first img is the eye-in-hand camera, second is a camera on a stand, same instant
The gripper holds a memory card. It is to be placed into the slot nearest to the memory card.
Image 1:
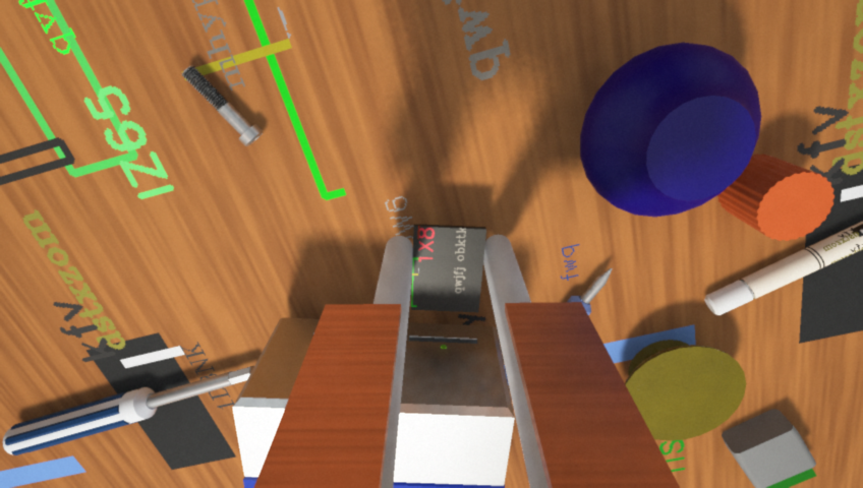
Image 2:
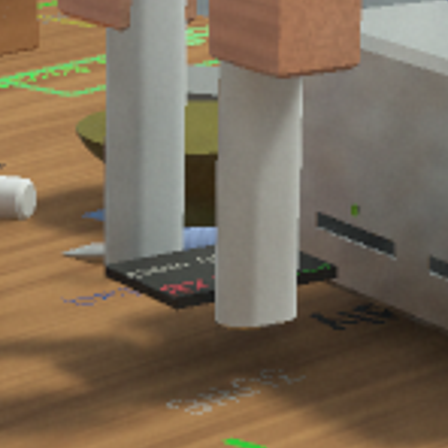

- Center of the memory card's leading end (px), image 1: [444, 309]
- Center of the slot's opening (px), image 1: [443, 339]
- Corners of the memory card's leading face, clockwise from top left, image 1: [411, 307], [478, 309], [478, 312], [411, 310]
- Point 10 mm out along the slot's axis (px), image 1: [444, 316]
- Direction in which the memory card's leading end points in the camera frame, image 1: [-0.04, 0.92, 0.38]
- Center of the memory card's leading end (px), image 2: [299, 256]
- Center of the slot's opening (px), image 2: [355, 234]
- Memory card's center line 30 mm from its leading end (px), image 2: [149, 285]
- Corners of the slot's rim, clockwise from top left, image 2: [317, 212], [394, 243], [394, 257], [316, 226]
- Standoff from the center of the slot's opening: 11.3 mm
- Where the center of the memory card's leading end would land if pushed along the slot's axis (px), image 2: [354, 247]
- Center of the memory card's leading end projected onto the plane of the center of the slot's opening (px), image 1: [443, 335]

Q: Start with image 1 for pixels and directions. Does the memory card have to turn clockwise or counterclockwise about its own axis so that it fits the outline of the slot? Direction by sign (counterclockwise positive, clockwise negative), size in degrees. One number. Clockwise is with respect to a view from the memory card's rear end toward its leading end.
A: 0

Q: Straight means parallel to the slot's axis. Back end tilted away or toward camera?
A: away

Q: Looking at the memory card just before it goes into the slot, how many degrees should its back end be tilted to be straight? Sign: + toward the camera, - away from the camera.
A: +2°

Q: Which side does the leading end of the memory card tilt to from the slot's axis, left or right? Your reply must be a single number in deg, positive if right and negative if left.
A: 0

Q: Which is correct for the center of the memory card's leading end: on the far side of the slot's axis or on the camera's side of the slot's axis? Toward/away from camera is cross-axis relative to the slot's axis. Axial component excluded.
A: Far side

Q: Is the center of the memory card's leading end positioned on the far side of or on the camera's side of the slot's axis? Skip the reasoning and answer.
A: Far side

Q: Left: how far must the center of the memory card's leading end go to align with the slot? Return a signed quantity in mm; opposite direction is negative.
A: -0.1
